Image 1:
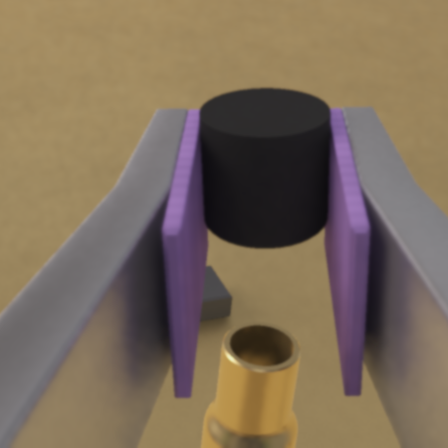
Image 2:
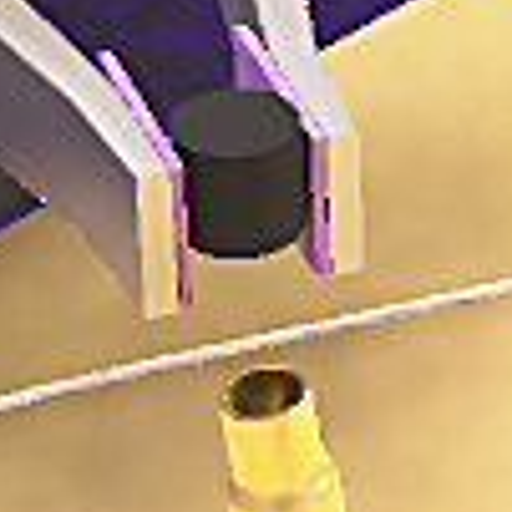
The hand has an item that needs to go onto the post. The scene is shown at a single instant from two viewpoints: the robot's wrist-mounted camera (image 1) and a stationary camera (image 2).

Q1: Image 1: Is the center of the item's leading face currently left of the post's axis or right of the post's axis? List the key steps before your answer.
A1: Bottom at (266, 217), post at (261, 345)
Gap along the axis ≈ 23.7 mm
Pushed straight on, it lands at (247, 360)
Its miss has a component of 12.3 px left
Scale that way ≈ 6.8 px/mm
Offset = 12.3 / 6.8 = 1.8 mm
So: left

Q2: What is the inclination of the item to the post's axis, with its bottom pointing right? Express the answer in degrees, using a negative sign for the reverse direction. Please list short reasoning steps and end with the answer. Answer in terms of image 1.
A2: Bottom at (266, 217)
10 mm back along its center line: (265, 149)
If it were straight, that would be at (274, 149)
The difference has a component of 9.5 px left
At about 7.82 px/mm, that's 9.5 / 7.82 = 1.2 mm
Its upper end leans asin(1.2 / 10) = 7° that way, so its bottom points right
So: 7

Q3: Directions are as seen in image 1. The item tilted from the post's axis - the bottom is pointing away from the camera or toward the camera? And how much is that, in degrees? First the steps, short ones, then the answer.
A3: Bottom at (266, 217)
10 mm back along its center line: (265, 149)
If it were straight, that would be at (274, 149)
The difference has a component of 0.7 px toward the camera
At about 3.15 px/mm, that's 0.7 / 3.15 = 0.2 mm
Its upper end leans asin(0.2 / 10) = 1° that way, so its bottom points away from the camera
So: away, 1 deg

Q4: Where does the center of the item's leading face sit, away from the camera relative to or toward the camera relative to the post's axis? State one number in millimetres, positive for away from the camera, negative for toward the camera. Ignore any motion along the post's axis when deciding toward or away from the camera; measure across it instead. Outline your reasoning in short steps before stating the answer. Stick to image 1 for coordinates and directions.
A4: Image 1: bottom at (266, 217), post at (261, 345)
Image 2: bottom at (240, 225), post at (263, 392)
Let g be the gap along the axis, d the offset away from image 1's camera, and s the offset to the right in image 1
s ≈ -1.8 mm
In image 1 it looks 16.4 mm out along the axis: 0.79 g + 0.61 d + 0.01 s = 16.4
In image 2 it looks 21.4 mm out along the axis: 0.8 g - 0.6 d - 0.08 s = 21.4
Solving: g = 23.7 mm, d = -3.8 mm
So: -3.8

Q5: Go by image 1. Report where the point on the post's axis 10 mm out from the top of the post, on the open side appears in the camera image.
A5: (269, 288)

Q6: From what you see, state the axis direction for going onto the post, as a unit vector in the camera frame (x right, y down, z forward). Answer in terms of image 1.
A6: [-0.12, 0.91, 0.40]

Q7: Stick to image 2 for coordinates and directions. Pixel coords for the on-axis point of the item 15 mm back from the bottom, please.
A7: (235, 124)

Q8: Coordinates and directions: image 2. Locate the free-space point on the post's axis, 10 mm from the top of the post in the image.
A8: (251, 331)

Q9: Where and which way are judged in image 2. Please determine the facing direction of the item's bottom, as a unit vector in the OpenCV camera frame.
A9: [-0.04, 0.88, 0.47]

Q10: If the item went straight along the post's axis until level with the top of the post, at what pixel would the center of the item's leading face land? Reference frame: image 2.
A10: (269, 371)

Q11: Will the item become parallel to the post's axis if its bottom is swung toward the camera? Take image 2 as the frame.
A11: no

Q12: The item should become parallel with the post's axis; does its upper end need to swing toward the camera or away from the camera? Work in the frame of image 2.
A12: toward
